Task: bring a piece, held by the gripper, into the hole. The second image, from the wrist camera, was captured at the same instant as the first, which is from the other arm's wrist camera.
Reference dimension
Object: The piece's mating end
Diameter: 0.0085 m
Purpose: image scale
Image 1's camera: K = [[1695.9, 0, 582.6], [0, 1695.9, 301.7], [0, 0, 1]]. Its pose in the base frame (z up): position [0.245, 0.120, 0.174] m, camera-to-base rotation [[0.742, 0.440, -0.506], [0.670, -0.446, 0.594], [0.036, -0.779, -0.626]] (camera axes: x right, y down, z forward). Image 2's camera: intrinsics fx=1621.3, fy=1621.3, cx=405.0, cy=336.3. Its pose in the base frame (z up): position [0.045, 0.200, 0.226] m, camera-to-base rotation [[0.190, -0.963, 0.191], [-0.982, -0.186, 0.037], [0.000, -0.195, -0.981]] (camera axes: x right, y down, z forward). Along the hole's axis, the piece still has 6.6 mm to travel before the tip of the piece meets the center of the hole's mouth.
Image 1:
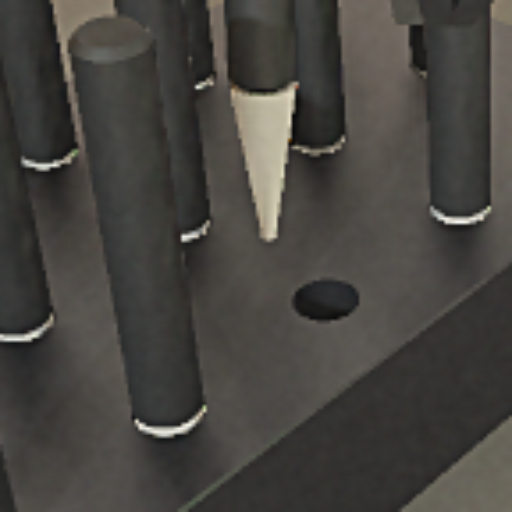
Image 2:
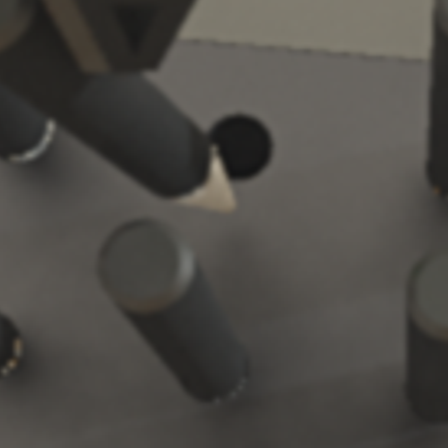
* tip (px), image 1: (268, 236)
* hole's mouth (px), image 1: (326, 300)
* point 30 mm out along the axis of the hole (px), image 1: (311, 111)
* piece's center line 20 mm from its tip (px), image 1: (263, 99)
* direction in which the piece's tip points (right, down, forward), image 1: [-0.06, 0.87, 0.50]
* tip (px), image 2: (228, 205)
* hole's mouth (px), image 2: (238, 147)
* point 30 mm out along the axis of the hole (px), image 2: (210, 61)
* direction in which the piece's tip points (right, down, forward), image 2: [0.15, 0.13, 0.98]
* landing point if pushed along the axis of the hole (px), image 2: (234, 219)
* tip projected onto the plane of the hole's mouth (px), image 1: (272, 275)

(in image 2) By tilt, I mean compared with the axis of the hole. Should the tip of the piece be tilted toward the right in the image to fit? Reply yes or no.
no

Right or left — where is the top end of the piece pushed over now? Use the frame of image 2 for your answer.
It is pushed over to the left.

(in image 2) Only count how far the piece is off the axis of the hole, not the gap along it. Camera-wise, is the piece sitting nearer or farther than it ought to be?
nearer

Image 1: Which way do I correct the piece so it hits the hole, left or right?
right

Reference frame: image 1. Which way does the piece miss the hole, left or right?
left
